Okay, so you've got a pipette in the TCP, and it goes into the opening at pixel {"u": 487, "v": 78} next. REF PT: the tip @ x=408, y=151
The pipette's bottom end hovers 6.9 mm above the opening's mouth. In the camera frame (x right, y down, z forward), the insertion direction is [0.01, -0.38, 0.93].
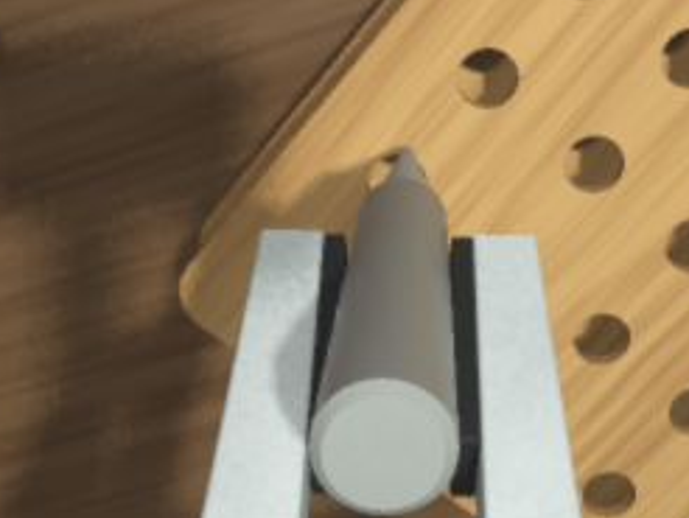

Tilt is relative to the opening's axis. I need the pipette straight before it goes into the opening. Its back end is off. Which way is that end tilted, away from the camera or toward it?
Toward the camera.
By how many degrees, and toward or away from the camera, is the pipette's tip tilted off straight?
6.5 degrees, away from the camera.
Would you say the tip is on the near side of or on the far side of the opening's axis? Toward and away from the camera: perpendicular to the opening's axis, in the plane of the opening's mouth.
Far side
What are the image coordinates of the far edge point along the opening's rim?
x=490, y=108
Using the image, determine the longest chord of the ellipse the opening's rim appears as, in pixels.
63
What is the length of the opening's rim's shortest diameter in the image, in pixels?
60
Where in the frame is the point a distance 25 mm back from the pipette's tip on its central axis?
x=404, y=189
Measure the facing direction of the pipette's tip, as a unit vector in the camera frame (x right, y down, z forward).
[0.02, -0.27, 0.96]
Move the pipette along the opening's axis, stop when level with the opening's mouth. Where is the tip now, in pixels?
x=408, y=138
